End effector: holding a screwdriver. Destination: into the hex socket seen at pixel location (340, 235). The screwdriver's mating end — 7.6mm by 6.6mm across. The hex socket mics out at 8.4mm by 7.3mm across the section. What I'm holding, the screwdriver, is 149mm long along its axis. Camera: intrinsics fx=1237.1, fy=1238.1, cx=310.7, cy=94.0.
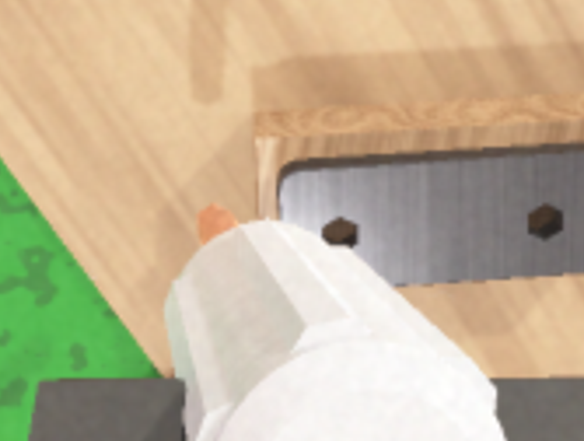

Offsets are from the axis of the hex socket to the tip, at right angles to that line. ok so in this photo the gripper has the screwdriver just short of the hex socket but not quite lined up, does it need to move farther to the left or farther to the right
farther to the right
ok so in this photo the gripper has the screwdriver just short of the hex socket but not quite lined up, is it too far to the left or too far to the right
too far to the left
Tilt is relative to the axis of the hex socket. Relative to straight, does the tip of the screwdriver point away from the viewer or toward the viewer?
away
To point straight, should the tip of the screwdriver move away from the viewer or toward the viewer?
toward
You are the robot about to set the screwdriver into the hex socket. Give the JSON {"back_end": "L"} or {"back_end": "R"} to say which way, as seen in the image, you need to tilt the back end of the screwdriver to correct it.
{"back_end": "L"}
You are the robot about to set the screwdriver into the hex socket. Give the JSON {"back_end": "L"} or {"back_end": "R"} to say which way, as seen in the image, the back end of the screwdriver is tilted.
{"back_end": "R"}
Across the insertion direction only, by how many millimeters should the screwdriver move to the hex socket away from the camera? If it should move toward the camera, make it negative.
+8 mm
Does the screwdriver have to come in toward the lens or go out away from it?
out
